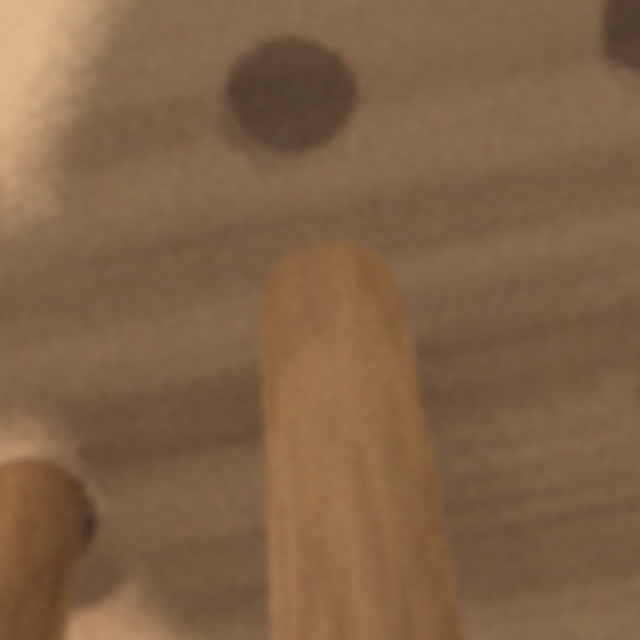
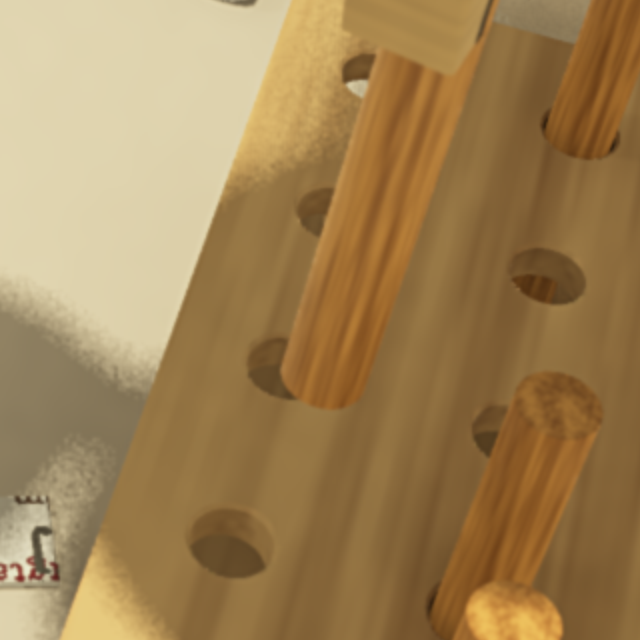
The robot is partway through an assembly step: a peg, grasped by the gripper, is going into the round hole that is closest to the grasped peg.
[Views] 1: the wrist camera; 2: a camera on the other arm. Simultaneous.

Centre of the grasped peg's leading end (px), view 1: x=331, y=310
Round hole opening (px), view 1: x=292, y=108
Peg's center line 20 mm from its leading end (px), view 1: x=344, y=429
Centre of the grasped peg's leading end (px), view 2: x=323, y=376
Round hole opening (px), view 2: x=232, y=540
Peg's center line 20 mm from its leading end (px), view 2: x=360, y=263
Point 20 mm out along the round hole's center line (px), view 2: x=258, y=444
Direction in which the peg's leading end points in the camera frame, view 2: [-0.11, 0.69, 0.72]
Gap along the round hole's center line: 33.5 mm
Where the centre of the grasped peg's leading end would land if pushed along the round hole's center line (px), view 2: x=274, y=542
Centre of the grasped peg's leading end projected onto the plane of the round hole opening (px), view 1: x=323, y=166
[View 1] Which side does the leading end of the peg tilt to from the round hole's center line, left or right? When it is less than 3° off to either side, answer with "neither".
neither
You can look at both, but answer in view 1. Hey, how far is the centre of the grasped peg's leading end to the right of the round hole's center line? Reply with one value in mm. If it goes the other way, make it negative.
2.5
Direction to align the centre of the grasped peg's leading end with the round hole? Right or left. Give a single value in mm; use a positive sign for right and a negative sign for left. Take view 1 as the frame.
-2.5
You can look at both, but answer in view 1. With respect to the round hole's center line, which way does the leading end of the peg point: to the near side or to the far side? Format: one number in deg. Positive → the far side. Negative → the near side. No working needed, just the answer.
-1
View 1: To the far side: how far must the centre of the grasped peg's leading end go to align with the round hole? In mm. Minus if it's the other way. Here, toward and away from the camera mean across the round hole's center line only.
-4.9
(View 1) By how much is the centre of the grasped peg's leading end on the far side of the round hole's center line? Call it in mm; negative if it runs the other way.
4.9
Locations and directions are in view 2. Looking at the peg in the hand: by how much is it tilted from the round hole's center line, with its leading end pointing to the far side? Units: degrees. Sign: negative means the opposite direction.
-1
